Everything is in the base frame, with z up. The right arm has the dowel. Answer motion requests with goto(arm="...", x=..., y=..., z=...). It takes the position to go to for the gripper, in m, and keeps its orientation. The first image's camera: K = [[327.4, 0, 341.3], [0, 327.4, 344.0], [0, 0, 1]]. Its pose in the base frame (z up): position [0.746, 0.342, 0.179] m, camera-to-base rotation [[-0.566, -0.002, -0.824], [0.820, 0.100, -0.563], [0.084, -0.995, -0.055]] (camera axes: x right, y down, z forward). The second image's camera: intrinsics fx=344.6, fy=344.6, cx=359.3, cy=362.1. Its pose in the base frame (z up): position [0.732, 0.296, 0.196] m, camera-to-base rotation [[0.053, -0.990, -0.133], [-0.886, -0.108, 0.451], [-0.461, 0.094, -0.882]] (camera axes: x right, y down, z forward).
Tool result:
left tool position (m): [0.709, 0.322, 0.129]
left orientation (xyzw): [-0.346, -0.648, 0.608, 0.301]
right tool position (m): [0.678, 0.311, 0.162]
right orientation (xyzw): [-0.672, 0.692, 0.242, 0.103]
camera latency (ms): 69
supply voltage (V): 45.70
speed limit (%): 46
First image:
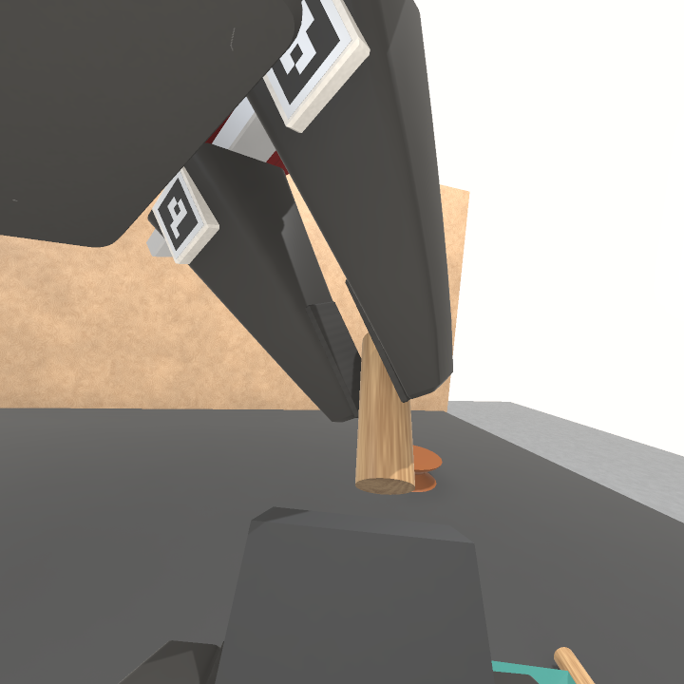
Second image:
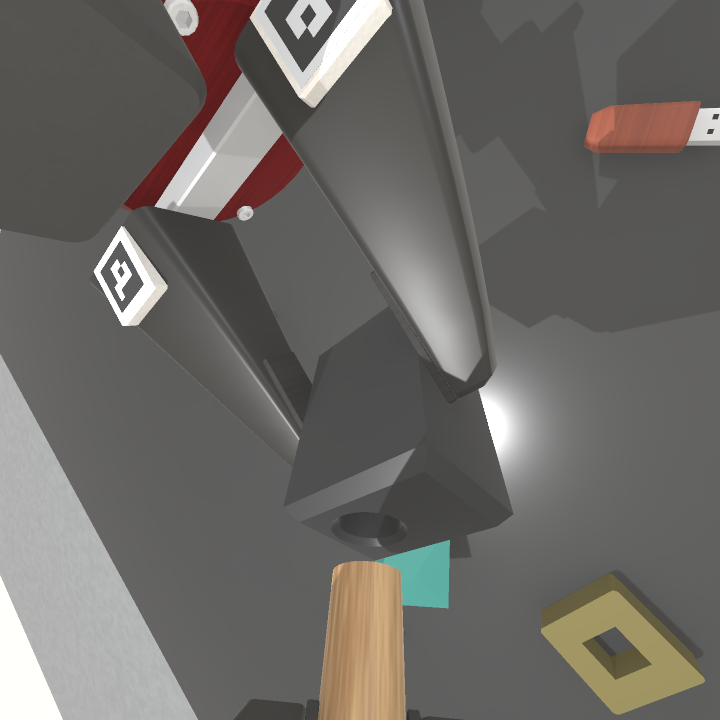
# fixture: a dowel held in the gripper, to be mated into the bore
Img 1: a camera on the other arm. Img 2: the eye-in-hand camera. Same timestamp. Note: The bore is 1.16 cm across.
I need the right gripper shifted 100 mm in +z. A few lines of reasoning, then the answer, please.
Now at [0.678, 0.311, 0.162]
Move by [0.000, 0.000, 0.100]
x: 0.678 + 0.000 = 0.678
y: 0.311 + 0.000 = 0.311
z: 0.162 + 0.100 = 0.262
So: goto(arm="right", x=0.678, y=0.311, z=0.262)
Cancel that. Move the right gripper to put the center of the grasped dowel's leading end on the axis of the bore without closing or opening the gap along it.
goto(arm="right", x=0.678, y=0.311, z=0.162)
